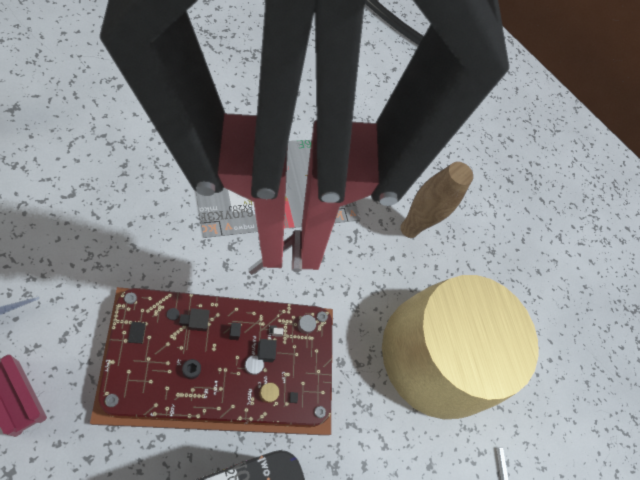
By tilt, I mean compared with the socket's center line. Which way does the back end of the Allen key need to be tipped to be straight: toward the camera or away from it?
The back end needs to be tipped toward the camera.
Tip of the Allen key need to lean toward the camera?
No
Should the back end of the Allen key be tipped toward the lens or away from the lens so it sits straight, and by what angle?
Toward the lens, 5°
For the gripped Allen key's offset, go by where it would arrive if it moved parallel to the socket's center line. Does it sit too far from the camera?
Yes.
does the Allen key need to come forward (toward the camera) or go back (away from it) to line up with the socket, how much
forward, 37.8 mm
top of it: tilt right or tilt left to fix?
left
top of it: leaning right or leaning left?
right
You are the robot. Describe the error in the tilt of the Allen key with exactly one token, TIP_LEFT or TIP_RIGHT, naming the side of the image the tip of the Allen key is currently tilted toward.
TIP_LEFT
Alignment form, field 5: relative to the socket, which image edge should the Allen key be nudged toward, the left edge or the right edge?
Left edge
